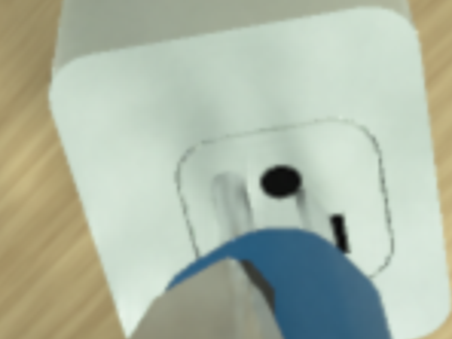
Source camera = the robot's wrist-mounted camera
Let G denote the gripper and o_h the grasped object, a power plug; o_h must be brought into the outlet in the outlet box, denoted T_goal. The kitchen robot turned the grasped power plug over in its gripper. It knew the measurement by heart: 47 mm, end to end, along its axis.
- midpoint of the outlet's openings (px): (287, 214)

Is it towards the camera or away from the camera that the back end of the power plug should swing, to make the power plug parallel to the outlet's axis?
towards

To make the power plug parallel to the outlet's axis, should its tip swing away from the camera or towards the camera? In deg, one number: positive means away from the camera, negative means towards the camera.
+7
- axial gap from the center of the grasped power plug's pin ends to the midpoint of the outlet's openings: 1 mm

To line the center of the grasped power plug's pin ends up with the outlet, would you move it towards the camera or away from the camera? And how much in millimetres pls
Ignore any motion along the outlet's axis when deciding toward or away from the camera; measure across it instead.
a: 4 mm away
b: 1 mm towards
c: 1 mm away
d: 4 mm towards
a
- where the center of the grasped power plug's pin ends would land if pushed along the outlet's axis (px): (251, 197)
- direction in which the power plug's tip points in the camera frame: [-0.17, -0.66, 0.73]

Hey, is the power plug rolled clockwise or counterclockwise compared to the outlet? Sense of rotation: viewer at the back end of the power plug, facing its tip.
counterclockwise

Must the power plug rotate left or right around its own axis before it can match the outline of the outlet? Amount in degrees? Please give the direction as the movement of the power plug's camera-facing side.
right, 25°
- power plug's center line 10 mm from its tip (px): (263, 257)

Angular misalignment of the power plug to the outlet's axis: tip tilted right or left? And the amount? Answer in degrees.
left, 5°
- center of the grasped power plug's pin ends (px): (252, 203)
